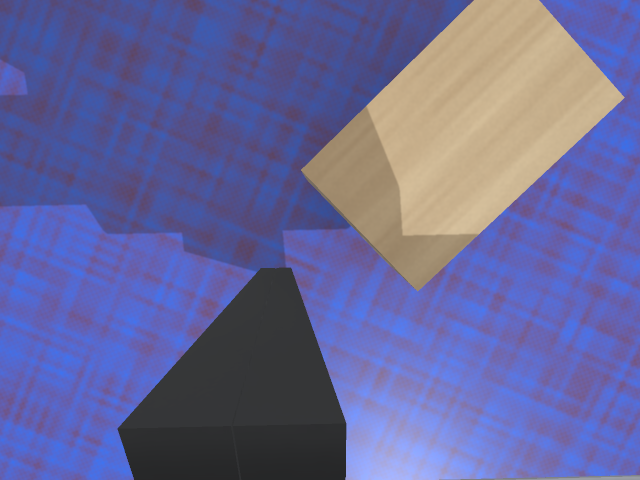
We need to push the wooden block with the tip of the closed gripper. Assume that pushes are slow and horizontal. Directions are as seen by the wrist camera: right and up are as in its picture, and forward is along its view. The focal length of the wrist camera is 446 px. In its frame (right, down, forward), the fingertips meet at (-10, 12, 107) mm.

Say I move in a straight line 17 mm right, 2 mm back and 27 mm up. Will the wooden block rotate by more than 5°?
Yes.

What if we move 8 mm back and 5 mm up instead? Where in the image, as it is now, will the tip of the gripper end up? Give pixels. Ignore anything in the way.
(274, 272)
